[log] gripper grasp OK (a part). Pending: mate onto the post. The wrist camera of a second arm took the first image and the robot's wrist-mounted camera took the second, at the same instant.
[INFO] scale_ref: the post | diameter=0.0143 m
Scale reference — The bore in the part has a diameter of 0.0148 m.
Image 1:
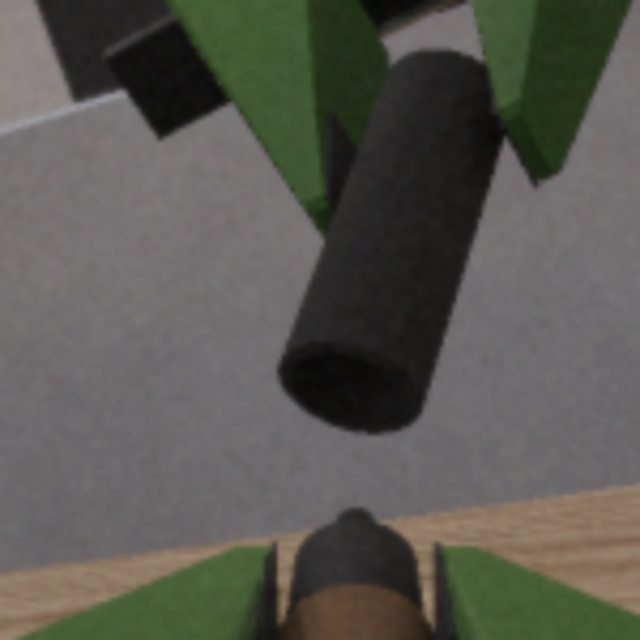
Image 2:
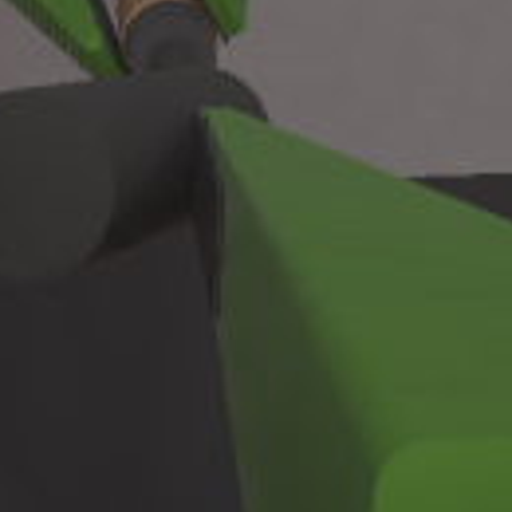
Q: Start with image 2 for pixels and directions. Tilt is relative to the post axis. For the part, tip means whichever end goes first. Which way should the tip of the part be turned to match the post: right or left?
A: Left
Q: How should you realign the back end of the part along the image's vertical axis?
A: Tilt it down
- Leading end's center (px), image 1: [349, 390]
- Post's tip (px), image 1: [355, 523]
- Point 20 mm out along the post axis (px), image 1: [355, 416]
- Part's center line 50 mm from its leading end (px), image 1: [444, 109]
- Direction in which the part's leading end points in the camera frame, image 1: [-0.26, 0.82, -0.51]
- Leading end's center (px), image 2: [202, 138]
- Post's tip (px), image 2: [176, 71]
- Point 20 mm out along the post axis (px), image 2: [185, 108]
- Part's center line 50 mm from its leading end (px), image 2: [35, 183]
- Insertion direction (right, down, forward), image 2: [0.00, -0.25, 0.97]
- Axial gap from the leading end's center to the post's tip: 28.5 mm
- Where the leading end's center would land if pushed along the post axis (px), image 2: [188, 82]
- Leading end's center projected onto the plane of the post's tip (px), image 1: [348, 539]
